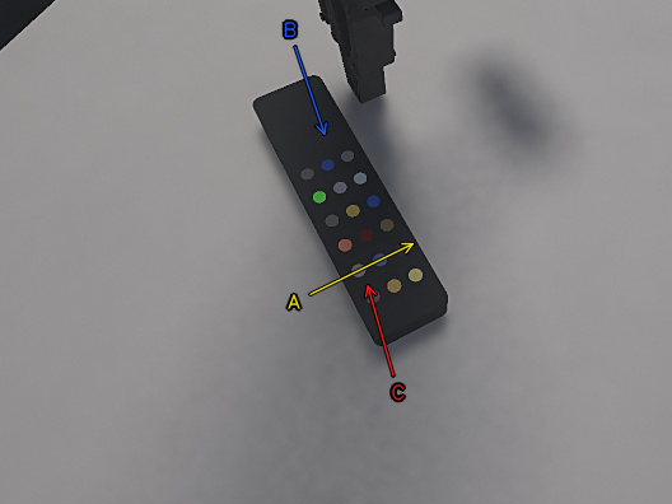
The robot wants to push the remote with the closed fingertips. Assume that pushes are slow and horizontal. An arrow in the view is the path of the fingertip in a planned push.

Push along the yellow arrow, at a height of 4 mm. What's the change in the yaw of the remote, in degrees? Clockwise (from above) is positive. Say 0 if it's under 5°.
-32
